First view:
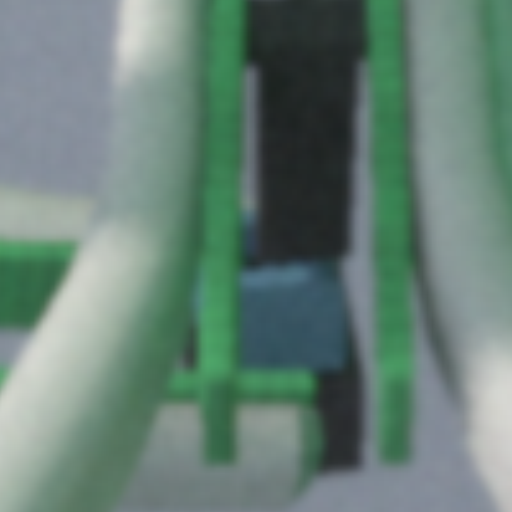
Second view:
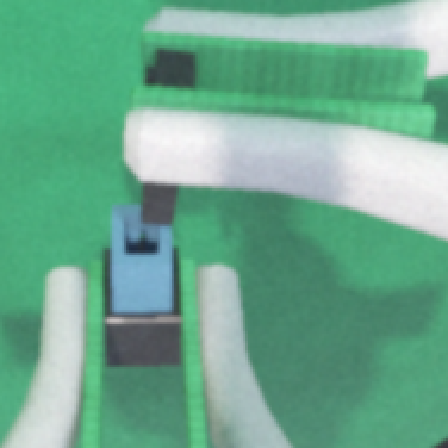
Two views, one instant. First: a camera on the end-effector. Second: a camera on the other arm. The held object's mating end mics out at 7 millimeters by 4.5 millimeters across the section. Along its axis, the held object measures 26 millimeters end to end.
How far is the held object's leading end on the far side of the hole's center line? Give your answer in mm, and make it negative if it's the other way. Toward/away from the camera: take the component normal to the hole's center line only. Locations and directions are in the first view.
-1.9

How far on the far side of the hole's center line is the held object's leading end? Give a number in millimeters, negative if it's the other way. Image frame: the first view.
-1.9

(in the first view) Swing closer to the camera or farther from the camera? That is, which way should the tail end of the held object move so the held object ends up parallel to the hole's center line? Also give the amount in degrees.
Farther, 5°

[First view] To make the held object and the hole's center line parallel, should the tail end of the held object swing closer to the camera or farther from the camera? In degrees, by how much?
Farther, 5°

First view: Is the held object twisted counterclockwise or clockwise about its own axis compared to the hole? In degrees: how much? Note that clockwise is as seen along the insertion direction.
Clockwise, 3°

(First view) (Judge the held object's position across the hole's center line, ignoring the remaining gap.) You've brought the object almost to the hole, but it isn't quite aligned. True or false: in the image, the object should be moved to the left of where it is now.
True

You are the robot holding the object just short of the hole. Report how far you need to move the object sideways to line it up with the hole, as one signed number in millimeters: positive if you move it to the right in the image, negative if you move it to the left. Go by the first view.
-2.6 mm

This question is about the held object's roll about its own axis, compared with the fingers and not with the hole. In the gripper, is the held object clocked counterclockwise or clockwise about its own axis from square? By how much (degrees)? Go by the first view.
Counterclockwise, 5°
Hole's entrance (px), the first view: (267, 244)
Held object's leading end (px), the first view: (302, 239)
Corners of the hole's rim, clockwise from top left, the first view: (213, 225), (312, 215), (321, 264), (221, 273)
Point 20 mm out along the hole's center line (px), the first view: (264, 62)
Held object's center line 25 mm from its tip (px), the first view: (307, 25)
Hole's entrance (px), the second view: (141, 234)
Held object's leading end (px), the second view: (157, 207)
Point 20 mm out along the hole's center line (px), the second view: (140, 134)
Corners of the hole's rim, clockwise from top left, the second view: (123, 213), (158, 213), (160, 254), (123, 255)
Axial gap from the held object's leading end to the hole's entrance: 2.8 mm
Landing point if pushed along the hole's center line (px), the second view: (157, 220)
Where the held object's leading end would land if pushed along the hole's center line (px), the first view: (302, 263)

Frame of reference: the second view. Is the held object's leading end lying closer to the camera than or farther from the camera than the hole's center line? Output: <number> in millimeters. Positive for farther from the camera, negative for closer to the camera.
+2.4

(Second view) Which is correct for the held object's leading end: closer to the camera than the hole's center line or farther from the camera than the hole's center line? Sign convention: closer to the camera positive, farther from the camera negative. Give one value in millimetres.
-2.4
